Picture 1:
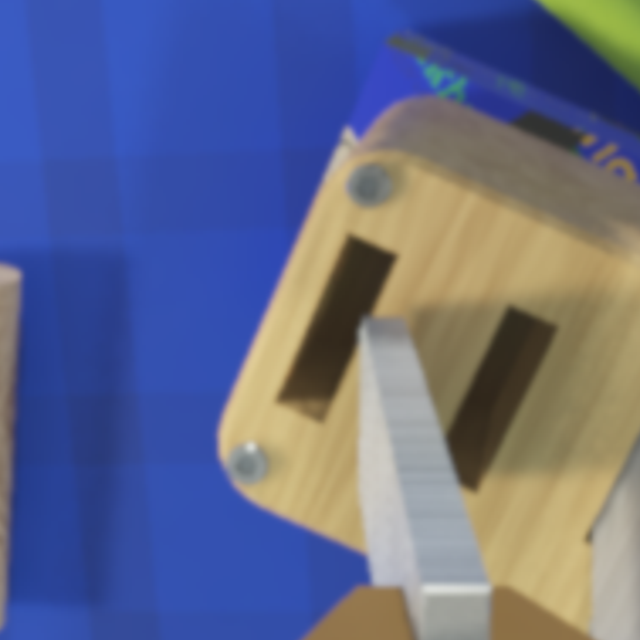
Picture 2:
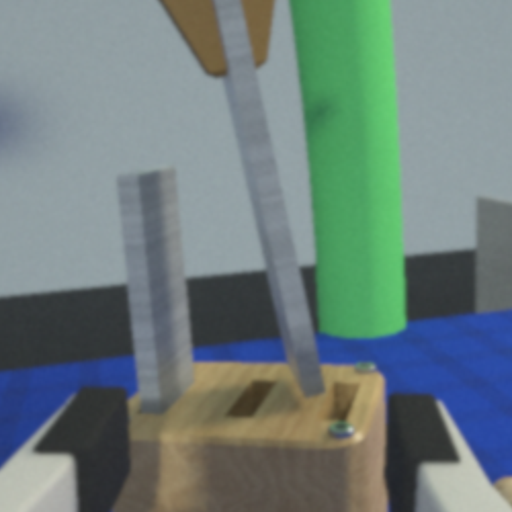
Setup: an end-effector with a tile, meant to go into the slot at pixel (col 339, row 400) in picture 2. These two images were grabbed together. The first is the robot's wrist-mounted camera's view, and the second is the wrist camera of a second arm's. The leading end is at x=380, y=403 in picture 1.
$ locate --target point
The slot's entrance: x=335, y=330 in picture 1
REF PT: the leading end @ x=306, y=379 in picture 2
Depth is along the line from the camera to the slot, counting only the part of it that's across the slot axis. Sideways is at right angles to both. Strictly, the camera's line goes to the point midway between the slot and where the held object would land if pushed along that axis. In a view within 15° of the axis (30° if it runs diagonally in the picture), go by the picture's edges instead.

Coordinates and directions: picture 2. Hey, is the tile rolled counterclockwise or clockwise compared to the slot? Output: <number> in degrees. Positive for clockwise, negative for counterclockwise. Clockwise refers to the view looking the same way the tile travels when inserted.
-23

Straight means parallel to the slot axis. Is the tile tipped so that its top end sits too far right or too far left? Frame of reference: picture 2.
left

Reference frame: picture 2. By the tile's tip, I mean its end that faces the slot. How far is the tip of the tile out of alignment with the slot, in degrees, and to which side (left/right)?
9 degrees, right

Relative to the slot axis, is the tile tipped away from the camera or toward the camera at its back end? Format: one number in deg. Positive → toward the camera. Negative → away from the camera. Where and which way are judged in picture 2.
3

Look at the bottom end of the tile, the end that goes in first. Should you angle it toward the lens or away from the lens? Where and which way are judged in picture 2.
toward

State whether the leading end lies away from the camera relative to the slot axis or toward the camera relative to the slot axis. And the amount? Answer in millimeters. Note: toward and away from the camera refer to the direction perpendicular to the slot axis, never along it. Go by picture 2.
Away, 7 mm

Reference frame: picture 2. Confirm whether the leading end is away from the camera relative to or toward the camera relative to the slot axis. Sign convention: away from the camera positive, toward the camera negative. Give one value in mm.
7

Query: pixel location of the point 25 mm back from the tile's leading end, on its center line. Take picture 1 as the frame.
x=393, y=460

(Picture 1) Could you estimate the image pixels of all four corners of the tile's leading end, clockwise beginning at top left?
x=361, y=315, x=403, y=315, x=399, y=488, x=358, y=488

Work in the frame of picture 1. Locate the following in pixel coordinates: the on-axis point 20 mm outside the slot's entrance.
x=313, y=370

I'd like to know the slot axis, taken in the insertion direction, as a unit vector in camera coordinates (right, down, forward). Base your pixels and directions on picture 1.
[0.16, -0.31, 0.94]

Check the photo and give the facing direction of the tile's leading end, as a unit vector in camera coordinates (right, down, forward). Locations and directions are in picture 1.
[0.00, -0.30, 0.95]

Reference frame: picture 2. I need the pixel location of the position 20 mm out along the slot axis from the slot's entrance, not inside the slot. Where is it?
x=336, y=321

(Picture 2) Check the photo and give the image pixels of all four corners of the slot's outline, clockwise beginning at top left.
x=333, y=382, x=360, y=382, x=346, y=421, x=315, y=420

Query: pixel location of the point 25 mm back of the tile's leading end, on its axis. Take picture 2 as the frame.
x=285, y=286

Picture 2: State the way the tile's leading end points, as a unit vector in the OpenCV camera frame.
[0.21, 0.94, 0.27]

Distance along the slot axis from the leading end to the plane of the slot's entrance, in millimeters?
3 mm

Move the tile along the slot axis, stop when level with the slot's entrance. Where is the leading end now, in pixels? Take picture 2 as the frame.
x=307, y=391

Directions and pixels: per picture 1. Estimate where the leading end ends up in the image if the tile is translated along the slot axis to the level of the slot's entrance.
x=383, y=396
